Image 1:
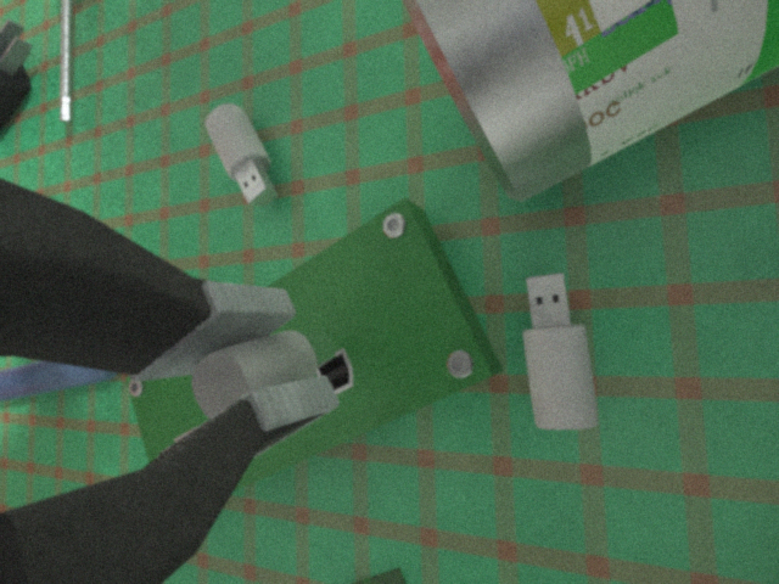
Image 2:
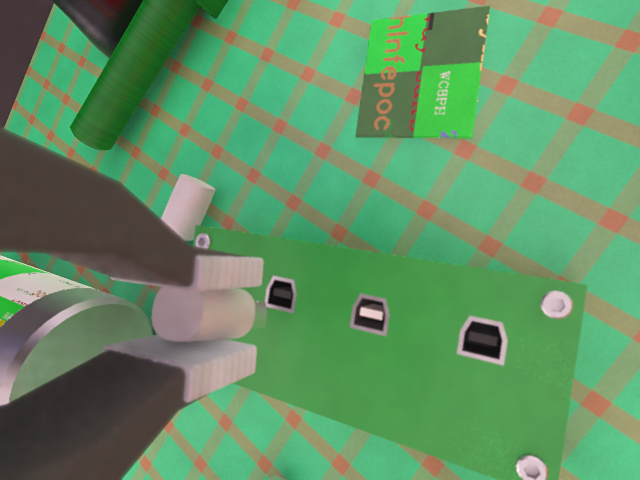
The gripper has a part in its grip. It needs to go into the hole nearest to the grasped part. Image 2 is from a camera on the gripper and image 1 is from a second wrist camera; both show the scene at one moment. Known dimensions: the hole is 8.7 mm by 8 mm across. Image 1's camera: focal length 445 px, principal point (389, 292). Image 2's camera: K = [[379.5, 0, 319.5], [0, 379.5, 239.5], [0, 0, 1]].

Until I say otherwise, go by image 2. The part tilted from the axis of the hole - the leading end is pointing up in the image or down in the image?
Down
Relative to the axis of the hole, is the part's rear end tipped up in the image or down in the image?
Up
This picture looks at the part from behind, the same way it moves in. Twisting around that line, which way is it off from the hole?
Counterclockwise.
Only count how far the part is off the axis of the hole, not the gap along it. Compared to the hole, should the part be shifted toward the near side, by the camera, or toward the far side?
Toward the near side, 5 mm.
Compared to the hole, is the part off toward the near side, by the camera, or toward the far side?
Toward the far side, 5 mm.
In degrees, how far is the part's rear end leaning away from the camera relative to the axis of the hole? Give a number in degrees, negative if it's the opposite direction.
-6
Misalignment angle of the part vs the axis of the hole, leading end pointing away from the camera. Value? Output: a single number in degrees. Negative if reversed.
6
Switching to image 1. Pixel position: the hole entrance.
(335, 373)
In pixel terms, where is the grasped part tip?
(320, 349)
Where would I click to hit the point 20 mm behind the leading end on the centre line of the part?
(269, 368)
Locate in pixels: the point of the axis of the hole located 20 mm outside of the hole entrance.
(288, 382)
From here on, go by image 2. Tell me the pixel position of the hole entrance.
(281, 293)
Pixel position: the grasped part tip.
(255, 313)
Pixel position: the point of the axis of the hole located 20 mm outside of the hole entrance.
(242, 298)
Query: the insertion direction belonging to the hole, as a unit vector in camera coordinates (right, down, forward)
[0.41, 0.06, 0.91]
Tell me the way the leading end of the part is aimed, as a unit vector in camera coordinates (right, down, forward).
[0.34, 0.19, 0.92]
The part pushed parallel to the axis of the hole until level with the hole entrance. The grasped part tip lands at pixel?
(269, 310)
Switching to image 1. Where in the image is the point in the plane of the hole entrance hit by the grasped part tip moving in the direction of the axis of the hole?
(336, 347)
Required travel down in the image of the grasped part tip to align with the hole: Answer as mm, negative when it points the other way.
7
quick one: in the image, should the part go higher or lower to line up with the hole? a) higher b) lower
b
